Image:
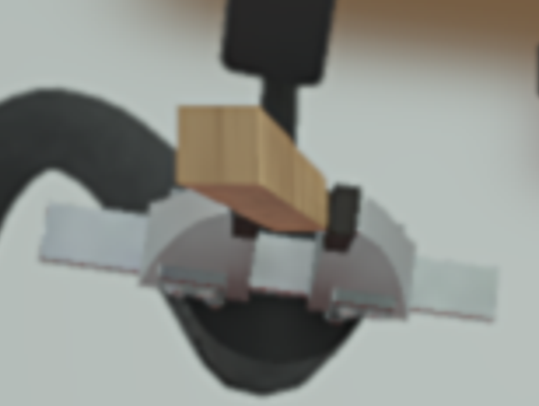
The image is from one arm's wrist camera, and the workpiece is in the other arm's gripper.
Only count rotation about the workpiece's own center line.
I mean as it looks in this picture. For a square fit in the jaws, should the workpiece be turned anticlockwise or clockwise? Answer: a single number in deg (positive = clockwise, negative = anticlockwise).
8.8
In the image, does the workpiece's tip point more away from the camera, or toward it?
toward
